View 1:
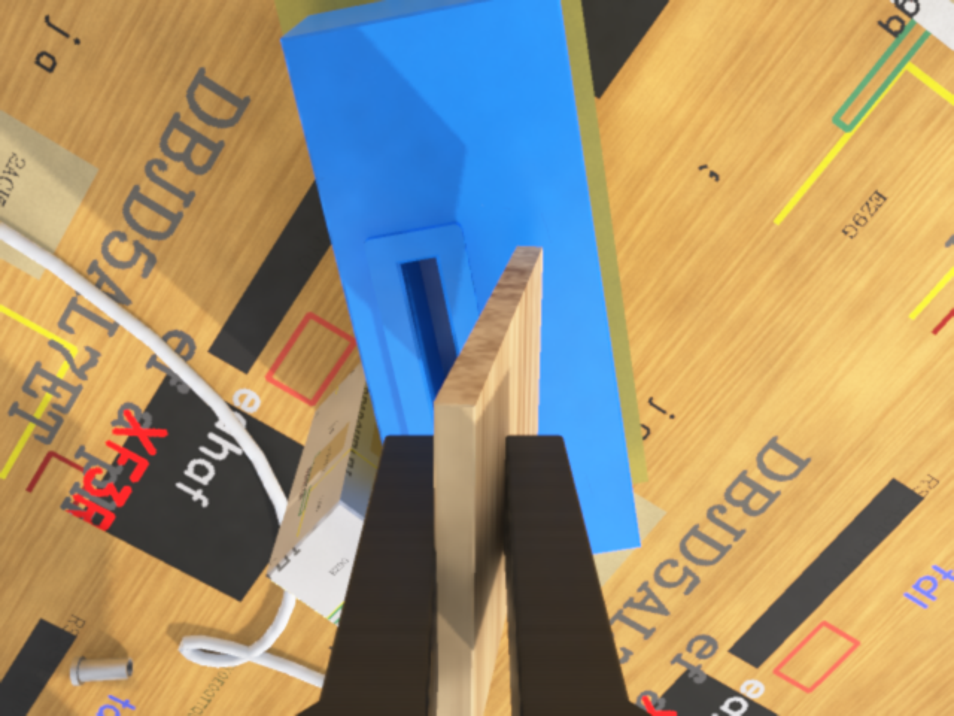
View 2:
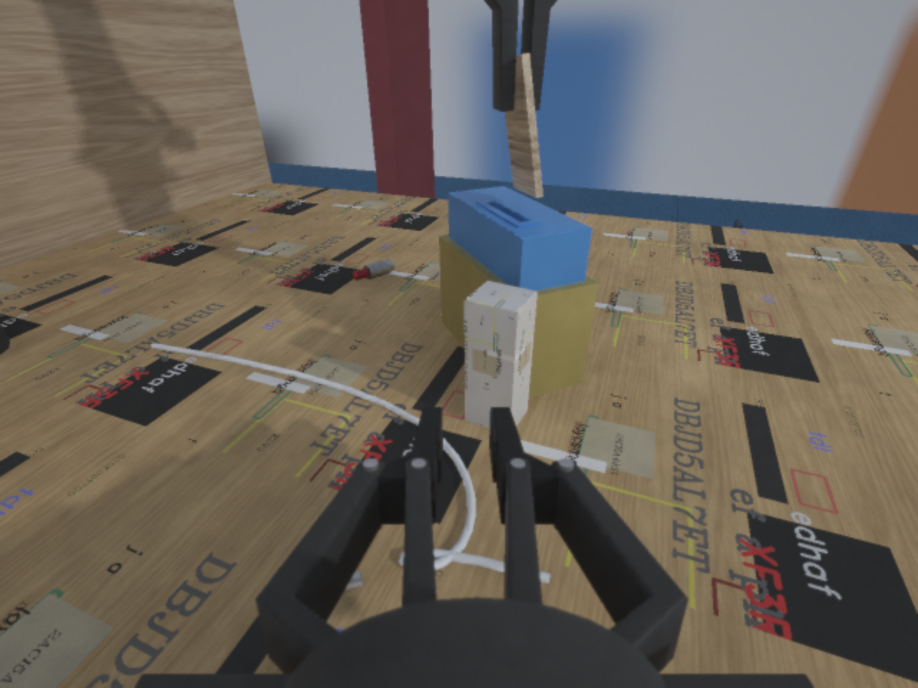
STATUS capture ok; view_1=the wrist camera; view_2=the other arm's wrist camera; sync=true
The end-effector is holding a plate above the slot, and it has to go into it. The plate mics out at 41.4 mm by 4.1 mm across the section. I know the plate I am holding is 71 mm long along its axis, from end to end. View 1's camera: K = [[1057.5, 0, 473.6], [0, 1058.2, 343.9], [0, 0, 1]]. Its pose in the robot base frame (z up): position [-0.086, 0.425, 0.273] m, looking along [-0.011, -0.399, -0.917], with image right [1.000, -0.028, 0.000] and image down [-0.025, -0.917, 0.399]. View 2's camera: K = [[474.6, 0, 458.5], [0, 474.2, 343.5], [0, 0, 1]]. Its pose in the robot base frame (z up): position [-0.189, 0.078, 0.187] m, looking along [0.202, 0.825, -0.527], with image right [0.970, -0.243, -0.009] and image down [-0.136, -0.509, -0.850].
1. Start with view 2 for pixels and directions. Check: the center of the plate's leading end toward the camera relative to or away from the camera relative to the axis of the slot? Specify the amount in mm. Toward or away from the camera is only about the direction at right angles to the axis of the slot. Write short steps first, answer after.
View 2: leading end at (527, 192), slot at (507, 210)
View 1: leading end at (527, 368), slot at (443, 377)
Let g be the gap along the axis, d the offset away from view 2's camera, and s the offset to the right in view 2
s ≈ 11.5 mm
In view 2 it looks 11.1 mm out along the axis: 0.96 g + 0.28 d - 0.01 s = 11.1
In view 1 it looks -2.3 mm out along the axis: 0.43 g - 0.87 d + 0.24 s = -2.3
Solving: g = 8.7 mm, d = 10.1 mm
Final answer: 10.1 mm away
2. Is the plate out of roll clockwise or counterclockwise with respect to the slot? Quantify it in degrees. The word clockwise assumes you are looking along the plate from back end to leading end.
11° clockwise
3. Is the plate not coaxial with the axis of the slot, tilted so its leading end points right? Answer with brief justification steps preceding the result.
Leading end at (527, 192)
50 mm back along its center line: (517, 100)
If it were straight, that would be at (533, 99)
The difference has a component of 16.2 px left
At about 1.83 px/mm, that's 16.2 / 1.83 = 8.9 mm
Its back end leans asin(8.9 / 50) = 10° that way, so its leading end points right
Final answer: yes
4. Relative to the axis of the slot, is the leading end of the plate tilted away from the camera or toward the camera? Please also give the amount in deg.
2° toward
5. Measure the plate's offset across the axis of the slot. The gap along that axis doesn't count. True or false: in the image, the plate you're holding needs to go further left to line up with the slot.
True
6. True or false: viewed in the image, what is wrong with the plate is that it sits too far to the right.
True
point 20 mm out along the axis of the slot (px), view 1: (439, 431)
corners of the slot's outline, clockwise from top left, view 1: (399, 264), (435, 258), (483, 479), (449, 485)
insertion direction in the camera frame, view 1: [0.00, -0.40, 0.92]
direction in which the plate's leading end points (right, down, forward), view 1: [0.15, -0.30, 0.94]
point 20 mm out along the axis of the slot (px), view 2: (508, 176)
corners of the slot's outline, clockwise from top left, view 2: (486, 202), (495, 201), (530, 220), (520, 221)
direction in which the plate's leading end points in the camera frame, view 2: [0.18, 0.87, 0.47]
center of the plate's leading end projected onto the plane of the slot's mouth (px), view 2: (526, 206)
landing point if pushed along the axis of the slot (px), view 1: (524, 347)
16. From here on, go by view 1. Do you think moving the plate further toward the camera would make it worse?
Yes
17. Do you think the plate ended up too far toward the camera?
Yes
